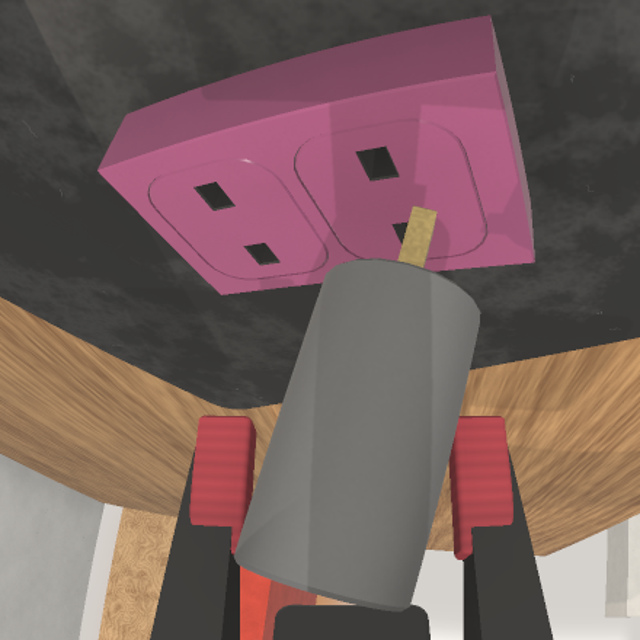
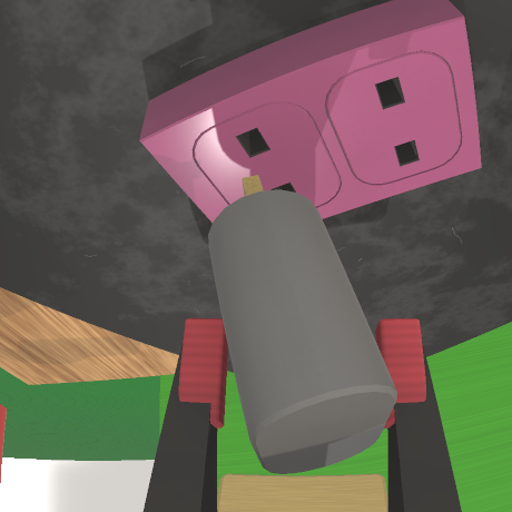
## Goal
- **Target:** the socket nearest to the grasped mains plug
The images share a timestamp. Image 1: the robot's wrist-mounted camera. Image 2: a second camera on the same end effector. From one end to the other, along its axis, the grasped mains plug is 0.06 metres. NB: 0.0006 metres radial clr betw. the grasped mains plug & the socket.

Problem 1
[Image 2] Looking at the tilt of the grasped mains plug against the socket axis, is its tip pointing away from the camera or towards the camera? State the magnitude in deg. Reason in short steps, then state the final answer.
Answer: If it were straight, the grasped mains plug would be seen about 49° from end-on
It's seen about 44° from end-on
Its tail end leans 49 - 44 = 5° towards the camera, so its tip points away from the camera
=> Away, 5°

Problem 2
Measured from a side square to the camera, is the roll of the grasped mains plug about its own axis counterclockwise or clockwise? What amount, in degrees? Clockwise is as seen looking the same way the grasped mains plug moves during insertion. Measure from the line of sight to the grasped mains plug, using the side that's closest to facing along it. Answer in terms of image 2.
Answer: Clockwise, 6°

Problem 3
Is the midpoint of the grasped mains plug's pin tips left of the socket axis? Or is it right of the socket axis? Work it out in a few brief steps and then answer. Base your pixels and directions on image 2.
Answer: Tip at (255, 217), socket at (270, 170)
Gap along the axis ≈ 14.0 mm
Pushed straight in, it lands at (252, 180)
Its miss has a component of 18.5 px left
Scale that way ≈ 3.61 px/mm
Offset = 18.5 / 3.61 = 5.1 mm
=> Left

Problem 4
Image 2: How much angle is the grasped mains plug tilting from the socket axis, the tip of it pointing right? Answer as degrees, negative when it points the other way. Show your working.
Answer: Tip at (255, 217)
50 mm back along its center line: (309, 393)
If it were straight, that would be at (271, 408)
The difference has a component of 39.5 px right
At about 5.1 px/mm, that's 39.5 / 5.1 = 7.7 mm
Its tail end leans asin(7.7 / 50) = 9° that way, so its tip points left
=> -9

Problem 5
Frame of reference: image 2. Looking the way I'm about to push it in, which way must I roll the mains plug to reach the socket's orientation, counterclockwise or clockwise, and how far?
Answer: Counterclockwise, 21°.

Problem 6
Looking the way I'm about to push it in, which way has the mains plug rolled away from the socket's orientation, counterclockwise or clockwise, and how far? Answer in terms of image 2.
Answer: Clockwise, 21°.

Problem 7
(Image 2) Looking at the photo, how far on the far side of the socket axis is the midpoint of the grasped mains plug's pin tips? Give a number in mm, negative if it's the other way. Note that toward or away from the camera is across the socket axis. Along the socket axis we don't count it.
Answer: 3.2

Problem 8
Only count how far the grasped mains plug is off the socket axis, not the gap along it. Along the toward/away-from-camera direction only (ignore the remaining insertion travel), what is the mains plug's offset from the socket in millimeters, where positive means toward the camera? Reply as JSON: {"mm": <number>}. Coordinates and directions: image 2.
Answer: {"mm": -3.2}
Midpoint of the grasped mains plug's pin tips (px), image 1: (418, 250)
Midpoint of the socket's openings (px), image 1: (395, 201)
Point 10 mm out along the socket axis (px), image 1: (391, 240)
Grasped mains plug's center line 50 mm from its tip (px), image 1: (342, 522)
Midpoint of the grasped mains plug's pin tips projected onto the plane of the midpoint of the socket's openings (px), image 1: (422, 194)
